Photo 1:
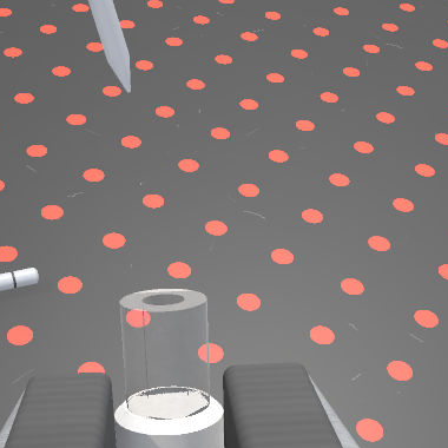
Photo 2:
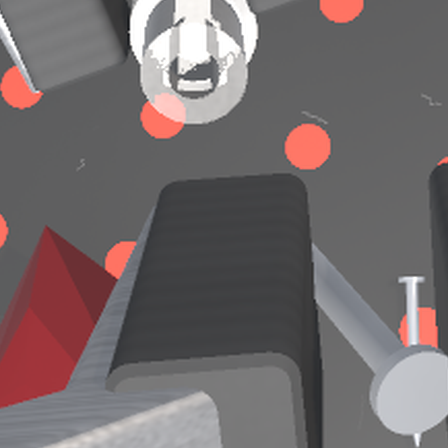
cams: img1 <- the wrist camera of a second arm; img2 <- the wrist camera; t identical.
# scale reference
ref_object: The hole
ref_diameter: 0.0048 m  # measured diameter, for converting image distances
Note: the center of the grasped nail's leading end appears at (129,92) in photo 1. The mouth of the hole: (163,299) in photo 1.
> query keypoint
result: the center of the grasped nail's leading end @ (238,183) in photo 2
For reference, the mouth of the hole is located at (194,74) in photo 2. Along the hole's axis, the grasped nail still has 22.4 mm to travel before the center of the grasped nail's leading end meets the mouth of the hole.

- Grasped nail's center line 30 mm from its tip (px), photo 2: (390,360)
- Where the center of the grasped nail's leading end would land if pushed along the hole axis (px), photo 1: (140,294)
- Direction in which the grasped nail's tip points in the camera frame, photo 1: [0.30, 0.93, 0.22]
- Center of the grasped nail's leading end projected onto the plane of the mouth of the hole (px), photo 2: (230,90)
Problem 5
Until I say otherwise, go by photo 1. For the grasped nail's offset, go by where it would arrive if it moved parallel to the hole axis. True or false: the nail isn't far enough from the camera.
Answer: False
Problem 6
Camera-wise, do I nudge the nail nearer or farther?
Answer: nearer
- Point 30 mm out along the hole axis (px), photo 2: (195,205)
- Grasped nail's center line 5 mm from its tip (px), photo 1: (114,45)
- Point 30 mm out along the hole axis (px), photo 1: (149,12)
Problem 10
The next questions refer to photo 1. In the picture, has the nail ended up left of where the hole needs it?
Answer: Yes
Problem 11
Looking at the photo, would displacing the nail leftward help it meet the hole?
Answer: No
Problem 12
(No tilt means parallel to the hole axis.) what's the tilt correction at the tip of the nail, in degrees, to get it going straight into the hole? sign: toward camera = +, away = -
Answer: -5°
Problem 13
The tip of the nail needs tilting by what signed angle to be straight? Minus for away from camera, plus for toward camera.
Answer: -5°
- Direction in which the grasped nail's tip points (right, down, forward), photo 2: [-0.43, -0.31, 0.85]
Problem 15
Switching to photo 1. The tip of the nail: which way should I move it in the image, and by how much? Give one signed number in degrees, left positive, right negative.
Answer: 15°
